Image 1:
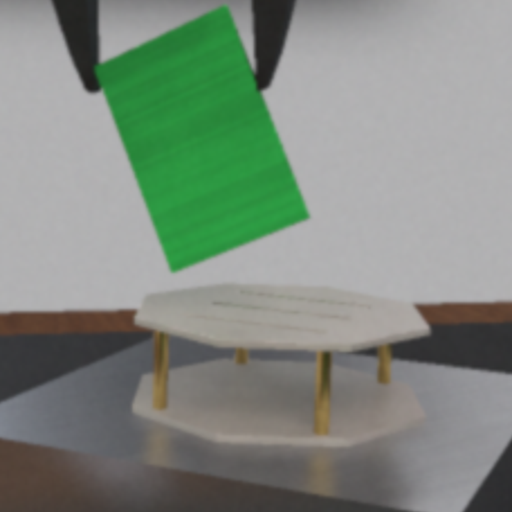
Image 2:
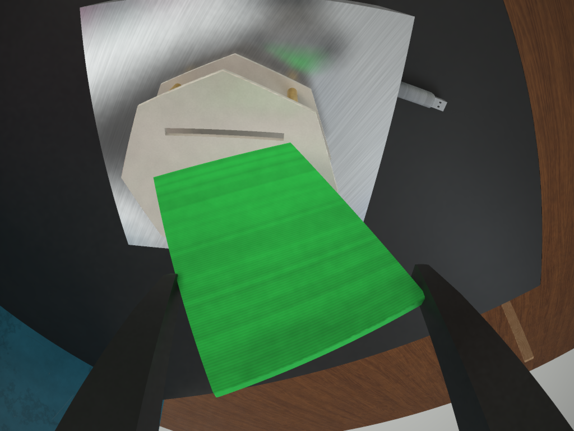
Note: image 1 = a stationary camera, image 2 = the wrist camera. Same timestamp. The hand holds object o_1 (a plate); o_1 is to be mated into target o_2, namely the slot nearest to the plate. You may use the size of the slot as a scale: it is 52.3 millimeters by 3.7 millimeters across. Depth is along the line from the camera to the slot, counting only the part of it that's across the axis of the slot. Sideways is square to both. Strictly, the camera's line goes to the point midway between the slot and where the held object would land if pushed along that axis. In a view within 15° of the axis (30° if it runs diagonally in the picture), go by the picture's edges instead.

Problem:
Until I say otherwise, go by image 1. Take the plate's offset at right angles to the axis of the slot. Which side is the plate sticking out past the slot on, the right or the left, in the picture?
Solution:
left
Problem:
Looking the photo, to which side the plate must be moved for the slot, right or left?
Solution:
Right
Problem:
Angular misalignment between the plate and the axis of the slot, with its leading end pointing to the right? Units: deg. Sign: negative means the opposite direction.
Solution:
23
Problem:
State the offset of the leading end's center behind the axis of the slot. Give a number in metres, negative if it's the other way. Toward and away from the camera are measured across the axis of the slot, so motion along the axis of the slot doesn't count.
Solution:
0.001
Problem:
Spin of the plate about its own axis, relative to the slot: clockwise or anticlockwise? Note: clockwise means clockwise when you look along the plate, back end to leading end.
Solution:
anticlockwise
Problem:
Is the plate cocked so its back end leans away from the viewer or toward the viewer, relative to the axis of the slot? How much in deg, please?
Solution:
10° away
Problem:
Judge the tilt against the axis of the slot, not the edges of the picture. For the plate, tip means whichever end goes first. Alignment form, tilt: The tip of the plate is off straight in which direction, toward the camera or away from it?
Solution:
The tip is off straight by 10° toward the camera.
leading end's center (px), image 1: (240, 246)
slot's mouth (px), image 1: (253, 323)
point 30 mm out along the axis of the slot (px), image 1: (256, 234)
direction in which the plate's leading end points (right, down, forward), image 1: [0.36, 0.93, -0.10]
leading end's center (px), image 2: (224, 161)
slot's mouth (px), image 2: (222, 133)
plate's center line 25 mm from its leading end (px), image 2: (247, 202)
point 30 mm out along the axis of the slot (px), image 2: (208, 170)
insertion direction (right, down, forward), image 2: [0.00, -0.64, 0.77]
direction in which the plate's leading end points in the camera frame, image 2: [-0.42, -0.61, 0.67]
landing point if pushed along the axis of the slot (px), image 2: (234, 130)
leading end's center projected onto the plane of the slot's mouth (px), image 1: (237, 322)
